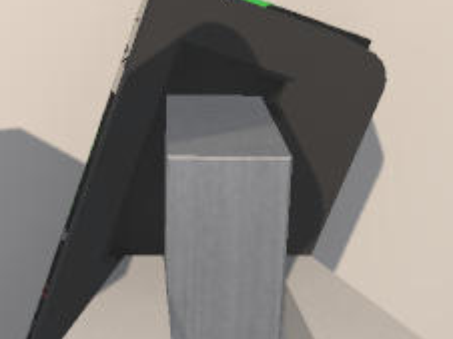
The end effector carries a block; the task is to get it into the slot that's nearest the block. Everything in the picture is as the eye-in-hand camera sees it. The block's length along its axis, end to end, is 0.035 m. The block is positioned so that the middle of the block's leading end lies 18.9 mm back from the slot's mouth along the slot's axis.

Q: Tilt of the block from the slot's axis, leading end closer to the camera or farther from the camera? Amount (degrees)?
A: closer, 0.6°
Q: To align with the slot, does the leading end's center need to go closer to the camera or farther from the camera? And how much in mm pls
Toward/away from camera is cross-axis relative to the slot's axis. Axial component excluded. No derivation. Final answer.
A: closer, 0.6 mm
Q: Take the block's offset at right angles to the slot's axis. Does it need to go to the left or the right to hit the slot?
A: left
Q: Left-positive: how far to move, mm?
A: 1.2 mm
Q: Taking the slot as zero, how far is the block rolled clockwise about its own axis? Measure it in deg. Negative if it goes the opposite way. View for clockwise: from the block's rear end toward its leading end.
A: -19.1
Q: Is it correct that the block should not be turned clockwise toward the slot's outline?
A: No
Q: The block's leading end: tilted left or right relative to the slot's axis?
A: right
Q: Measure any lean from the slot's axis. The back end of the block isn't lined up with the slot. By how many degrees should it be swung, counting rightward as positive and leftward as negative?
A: +2.1°
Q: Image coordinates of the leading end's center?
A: (209, 208)
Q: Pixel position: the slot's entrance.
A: (195, 173)
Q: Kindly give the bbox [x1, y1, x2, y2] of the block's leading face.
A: [163, 94, 260, 312]
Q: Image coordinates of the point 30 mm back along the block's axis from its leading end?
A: (222, 286)
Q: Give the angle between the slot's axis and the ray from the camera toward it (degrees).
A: 18.3°
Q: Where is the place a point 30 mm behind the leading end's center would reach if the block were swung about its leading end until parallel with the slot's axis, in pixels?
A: (229, 283)
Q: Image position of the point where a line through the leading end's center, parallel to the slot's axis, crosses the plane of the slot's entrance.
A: (201, 175)
